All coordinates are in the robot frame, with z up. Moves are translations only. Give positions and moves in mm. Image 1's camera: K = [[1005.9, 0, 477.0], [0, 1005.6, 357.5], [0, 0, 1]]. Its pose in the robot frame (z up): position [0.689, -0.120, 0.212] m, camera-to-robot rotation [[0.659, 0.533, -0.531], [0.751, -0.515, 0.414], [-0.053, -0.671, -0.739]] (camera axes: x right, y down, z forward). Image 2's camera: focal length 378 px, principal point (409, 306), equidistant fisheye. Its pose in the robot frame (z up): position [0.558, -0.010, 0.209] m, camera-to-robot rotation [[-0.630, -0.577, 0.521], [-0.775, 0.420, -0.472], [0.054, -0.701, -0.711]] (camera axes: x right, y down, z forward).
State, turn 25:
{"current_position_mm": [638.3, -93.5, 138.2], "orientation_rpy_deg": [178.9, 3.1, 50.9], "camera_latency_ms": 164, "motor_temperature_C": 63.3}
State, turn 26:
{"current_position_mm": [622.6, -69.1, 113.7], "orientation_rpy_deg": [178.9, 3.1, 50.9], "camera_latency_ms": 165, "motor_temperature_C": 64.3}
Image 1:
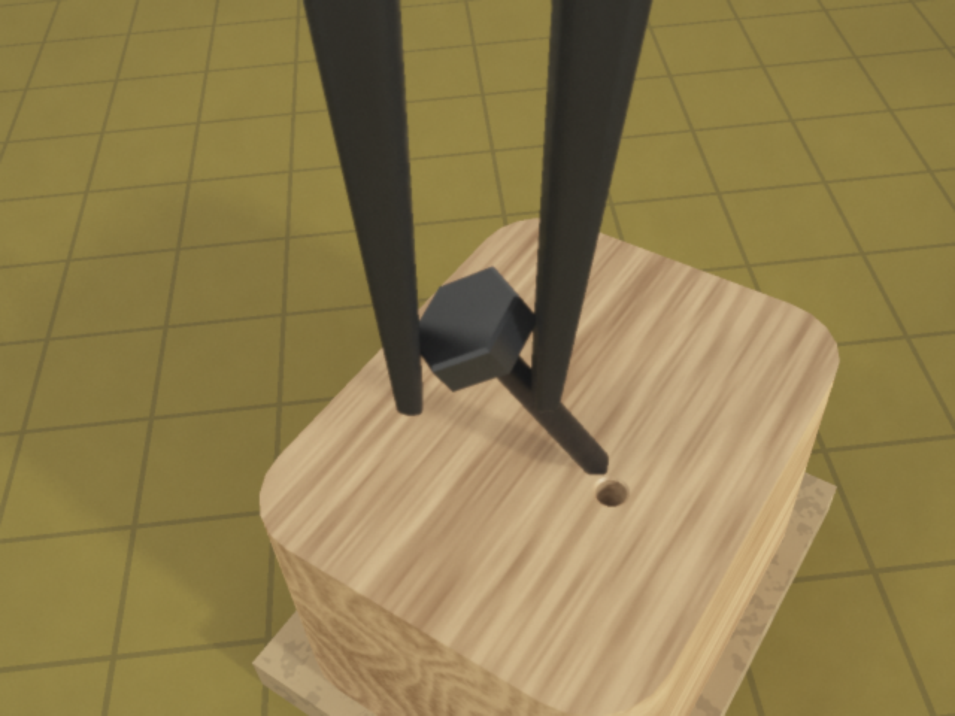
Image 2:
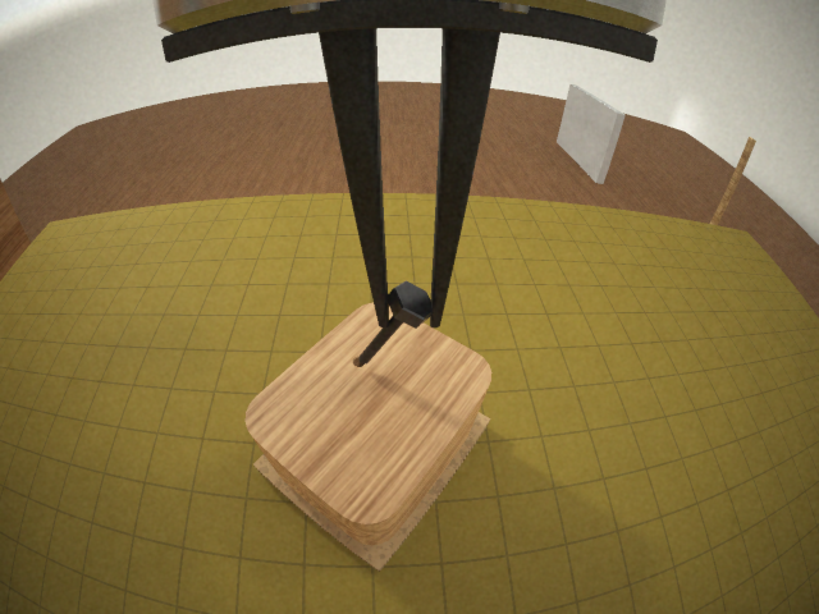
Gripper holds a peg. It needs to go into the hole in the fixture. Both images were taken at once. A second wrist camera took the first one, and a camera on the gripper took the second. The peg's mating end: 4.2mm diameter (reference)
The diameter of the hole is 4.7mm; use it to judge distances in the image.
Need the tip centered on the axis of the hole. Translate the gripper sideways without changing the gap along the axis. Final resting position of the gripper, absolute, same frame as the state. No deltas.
[624.8, -69.7, 113.7]
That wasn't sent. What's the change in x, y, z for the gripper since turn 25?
[-15.7, 24.4, -24.5]
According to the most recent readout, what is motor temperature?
64.3 C
